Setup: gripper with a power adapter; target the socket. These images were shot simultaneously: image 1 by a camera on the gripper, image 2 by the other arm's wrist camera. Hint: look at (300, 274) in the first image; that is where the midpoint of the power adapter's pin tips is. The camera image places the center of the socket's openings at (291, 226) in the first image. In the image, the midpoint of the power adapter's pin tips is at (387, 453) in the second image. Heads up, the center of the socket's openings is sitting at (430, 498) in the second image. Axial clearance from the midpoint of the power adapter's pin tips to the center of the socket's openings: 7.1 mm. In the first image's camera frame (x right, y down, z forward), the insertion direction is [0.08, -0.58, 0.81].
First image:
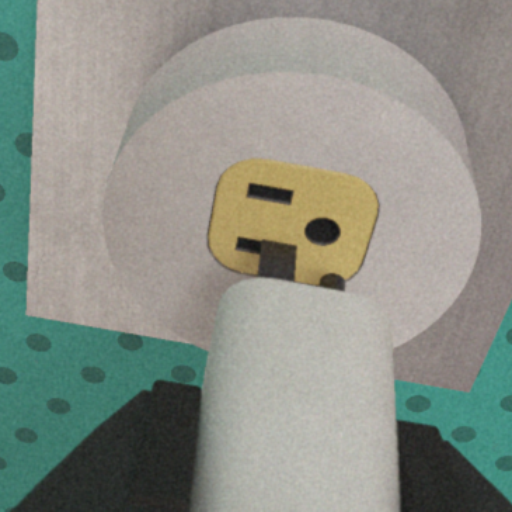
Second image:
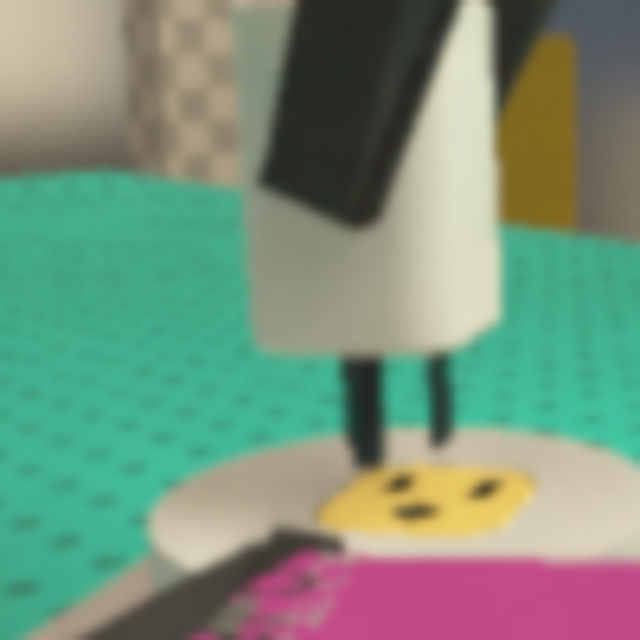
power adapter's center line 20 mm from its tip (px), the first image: (295, 358)
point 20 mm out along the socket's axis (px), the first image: (286, 301)
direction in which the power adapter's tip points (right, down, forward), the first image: [0.09, -0.60, 0.80]
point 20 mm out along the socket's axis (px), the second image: (427, 360)
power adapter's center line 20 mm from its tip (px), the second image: (379, 312)
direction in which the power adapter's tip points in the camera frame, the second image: [0.02, 0.99, 0.15]
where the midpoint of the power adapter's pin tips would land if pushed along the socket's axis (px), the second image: (388, 502)
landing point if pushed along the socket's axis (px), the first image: (301, 249)
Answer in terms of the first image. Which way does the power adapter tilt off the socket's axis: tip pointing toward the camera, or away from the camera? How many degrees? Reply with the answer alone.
toward, 2°
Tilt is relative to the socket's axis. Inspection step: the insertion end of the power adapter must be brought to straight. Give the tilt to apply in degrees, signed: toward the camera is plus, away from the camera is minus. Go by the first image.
-2°
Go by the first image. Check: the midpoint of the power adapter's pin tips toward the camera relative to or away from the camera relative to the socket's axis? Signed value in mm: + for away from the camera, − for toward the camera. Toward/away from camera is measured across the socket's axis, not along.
5
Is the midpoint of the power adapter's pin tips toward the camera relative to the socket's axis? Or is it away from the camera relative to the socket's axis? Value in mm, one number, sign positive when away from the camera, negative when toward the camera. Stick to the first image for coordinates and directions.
5
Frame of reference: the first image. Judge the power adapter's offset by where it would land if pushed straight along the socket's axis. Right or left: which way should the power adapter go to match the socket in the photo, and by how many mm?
Left, 2 mm
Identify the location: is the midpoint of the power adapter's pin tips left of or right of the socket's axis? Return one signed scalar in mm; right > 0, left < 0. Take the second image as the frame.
-6
